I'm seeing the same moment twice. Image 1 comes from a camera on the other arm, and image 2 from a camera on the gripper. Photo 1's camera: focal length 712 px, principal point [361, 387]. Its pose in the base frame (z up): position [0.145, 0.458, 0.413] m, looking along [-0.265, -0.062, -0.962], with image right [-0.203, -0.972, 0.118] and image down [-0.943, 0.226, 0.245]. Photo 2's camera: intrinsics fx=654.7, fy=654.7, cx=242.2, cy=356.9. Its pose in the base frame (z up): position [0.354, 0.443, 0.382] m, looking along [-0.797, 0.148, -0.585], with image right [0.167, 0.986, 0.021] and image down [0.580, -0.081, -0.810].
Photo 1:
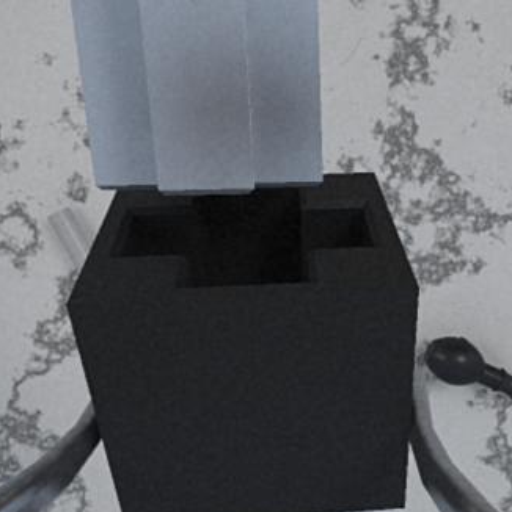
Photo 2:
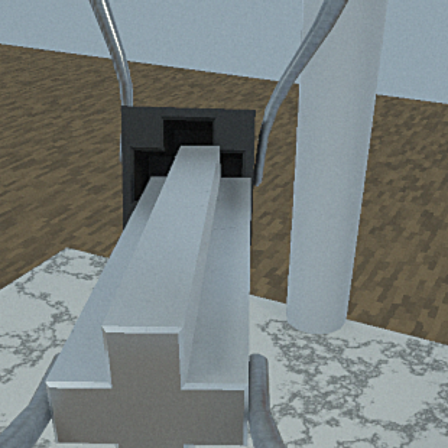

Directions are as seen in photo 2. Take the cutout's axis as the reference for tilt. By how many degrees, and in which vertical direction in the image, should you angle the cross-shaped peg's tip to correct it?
16° down
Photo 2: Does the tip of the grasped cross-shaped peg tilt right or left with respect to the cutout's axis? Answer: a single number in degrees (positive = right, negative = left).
1
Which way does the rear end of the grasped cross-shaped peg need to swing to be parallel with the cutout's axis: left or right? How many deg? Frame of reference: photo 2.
Right, 1°
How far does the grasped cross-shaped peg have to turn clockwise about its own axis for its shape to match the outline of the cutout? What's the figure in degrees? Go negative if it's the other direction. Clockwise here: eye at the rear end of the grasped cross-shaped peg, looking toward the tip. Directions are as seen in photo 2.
1
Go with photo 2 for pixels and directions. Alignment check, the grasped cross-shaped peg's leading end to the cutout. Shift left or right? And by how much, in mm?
Left, 4.7 mm
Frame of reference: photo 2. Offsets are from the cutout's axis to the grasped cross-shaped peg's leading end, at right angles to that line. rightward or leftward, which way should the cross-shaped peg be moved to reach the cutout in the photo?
leftward
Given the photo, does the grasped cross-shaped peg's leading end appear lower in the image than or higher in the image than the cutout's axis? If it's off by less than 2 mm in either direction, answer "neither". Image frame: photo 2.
Lower
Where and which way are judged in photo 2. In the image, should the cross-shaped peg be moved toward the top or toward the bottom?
Top
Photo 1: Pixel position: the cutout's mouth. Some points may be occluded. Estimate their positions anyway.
[248, 225]
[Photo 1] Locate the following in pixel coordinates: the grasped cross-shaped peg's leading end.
[214, 185]
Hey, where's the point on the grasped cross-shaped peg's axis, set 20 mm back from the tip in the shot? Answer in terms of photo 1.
[202, 38]
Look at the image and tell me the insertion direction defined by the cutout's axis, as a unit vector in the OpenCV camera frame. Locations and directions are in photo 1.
[-0.01, 0.81, 0.59]
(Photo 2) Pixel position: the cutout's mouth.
[187, 177]
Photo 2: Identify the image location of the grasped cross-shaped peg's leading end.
[201, 195]
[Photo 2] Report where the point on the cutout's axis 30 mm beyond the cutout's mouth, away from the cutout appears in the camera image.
[180, 175]
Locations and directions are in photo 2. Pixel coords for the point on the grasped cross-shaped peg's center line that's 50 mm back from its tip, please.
[188, 249]
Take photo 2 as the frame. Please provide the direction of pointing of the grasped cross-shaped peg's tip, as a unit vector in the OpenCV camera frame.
[0.01, -0.50, 0.87]
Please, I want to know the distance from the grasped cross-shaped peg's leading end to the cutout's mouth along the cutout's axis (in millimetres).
4.3 mm
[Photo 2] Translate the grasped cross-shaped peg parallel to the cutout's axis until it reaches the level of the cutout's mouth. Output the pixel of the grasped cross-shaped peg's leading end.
[202, 195]
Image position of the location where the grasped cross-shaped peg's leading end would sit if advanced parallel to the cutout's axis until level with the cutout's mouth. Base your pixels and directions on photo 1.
[217, 212]
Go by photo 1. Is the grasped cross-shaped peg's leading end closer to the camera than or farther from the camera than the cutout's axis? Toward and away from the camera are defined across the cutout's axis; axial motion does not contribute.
Farther
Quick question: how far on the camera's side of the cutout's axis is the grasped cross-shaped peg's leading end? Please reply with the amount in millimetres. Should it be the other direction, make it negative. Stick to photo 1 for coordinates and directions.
-6.0
